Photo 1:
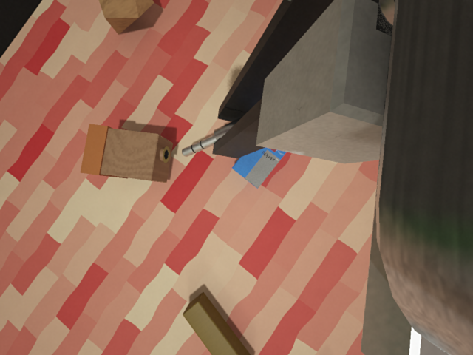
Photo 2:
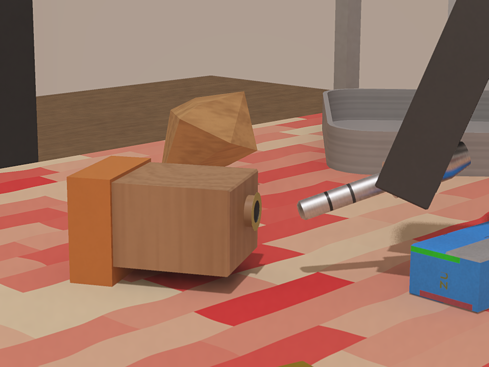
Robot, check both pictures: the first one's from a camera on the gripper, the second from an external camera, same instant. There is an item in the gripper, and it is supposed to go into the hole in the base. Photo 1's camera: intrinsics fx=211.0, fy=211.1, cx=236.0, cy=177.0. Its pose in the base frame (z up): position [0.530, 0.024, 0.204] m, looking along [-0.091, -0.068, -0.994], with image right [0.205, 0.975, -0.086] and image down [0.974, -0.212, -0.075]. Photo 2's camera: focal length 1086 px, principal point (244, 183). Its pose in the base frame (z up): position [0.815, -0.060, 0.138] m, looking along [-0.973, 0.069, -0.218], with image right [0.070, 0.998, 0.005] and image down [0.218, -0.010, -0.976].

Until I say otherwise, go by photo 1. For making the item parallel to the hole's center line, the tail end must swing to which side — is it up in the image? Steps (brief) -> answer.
Leading end at (183, 153)
30 mm back along its center line: (218, 137)
If it were straight, that would be at (224, 158)
The difference has a component of 19.1 px up in the image
At about 1.45 px/mm, that's 19.1 / 1.45 = 13.2 mm
Its tail end leans asin(13.2 / 30) = 26° that way, so its leading end points down in the image
Answer: no
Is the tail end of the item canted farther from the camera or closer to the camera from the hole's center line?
closer
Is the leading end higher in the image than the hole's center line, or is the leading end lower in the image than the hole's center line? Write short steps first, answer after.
Leading end at (183, 153), hole at (166, 154)
Gap along the axis ≈ 13.0 mm
Pushed straight in, it lands at (166, 151)
Its miss has a component of 3.6 px up in the image
Scale that way ≈ 1.37 px/mm
Offset = 3.6 / 1.37 = 2.6 mm
Answer: higher
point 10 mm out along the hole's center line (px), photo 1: (179, 156)
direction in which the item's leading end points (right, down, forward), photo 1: [-0.88, 0.30, 0.36]
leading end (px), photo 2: (299, 211)
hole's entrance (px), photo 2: (256, 211)
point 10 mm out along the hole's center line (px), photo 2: (287, 213)
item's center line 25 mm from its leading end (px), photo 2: (374, 185)
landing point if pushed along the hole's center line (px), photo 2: (258, 208)
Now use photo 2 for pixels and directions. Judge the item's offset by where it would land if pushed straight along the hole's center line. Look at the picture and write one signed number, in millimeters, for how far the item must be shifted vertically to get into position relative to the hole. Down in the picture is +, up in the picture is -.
+1.0 mm
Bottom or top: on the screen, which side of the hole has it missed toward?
top
